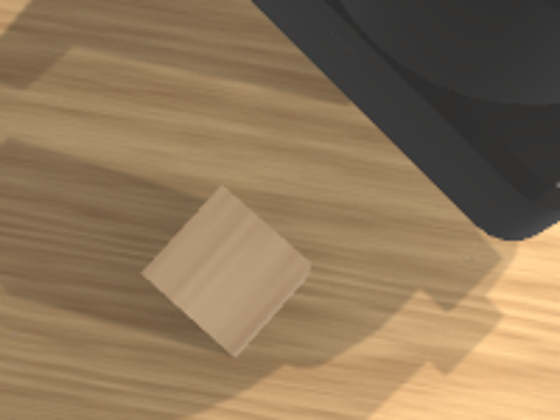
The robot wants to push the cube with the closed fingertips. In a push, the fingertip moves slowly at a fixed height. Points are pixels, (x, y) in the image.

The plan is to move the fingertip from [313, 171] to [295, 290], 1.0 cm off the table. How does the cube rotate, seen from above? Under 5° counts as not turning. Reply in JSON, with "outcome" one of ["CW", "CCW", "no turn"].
{"outcome": "CW"}
